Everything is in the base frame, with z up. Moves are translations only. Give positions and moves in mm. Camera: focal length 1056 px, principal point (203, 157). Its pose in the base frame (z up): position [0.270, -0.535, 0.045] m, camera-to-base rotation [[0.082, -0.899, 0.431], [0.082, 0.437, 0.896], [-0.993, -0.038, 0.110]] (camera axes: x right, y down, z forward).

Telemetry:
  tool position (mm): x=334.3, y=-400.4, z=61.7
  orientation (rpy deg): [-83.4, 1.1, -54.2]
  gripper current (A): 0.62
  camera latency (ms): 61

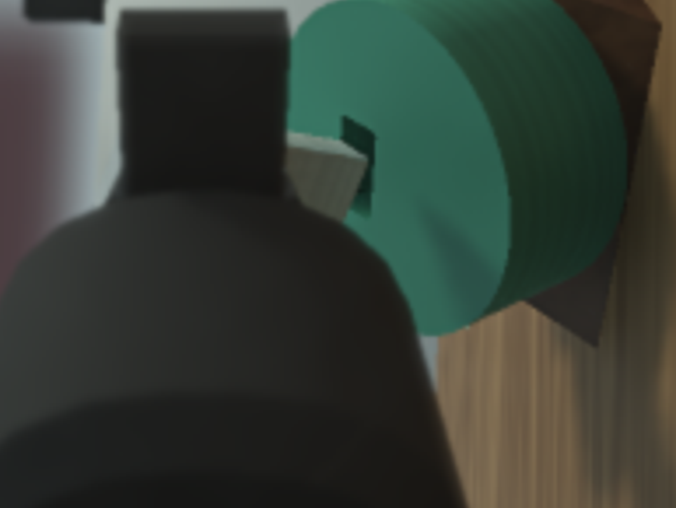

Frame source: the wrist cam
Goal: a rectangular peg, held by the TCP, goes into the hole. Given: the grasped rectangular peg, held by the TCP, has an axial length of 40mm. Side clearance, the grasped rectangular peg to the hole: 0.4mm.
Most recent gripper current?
0.62 A

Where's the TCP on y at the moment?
-400.4
